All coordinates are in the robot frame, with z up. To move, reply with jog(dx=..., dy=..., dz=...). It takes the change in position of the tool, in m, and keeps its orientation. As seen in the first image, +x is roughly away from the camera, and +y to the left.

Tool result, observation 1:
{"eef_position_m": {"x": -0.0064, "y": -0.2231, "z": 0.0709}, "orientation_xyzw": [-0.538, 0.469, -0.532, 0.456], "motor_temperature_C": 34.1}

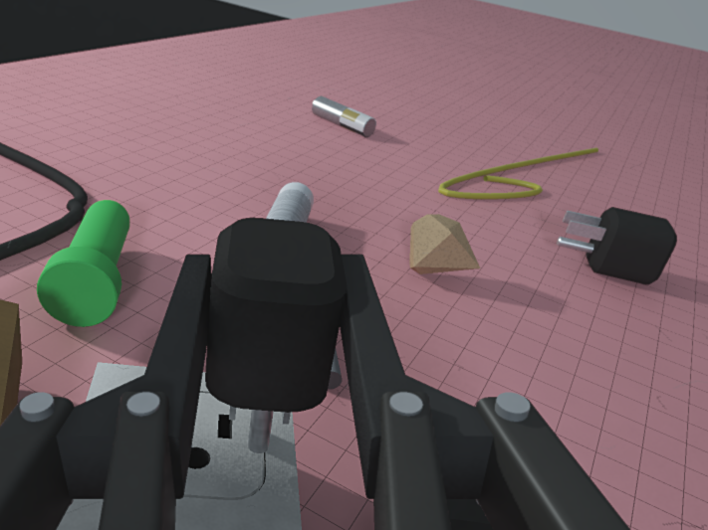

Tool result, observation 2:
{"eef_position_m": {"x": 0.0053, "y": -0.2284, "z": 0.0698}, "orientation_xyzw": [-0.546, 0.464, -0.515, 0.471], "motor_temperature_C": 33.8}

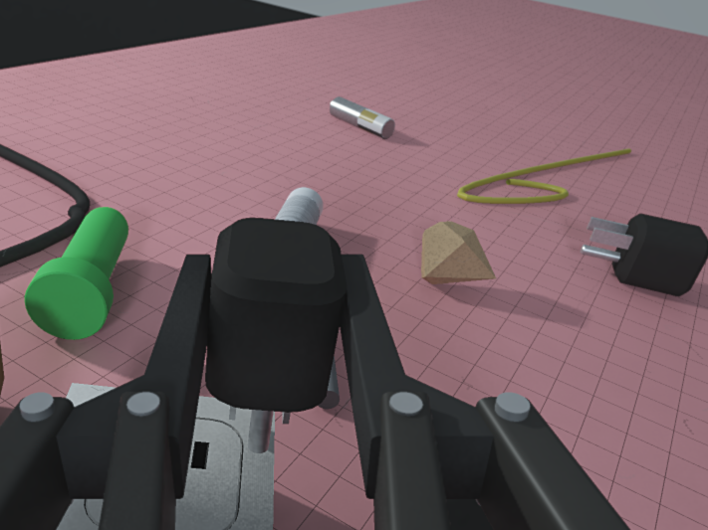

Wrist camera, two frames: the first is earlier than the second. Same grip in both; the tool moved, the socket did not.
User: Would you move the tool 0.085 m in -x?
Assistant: jog(dx=-0.0850, dy=0.0000, dz=0.0000)
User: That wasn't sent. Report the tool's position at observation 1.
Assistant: {"x": -0.0064, "y": -0.2231, "z": 0.0709}
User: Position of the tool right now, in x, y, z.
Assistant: {"x": 0.0053, "y": -0.2284, "z": 0.0698}
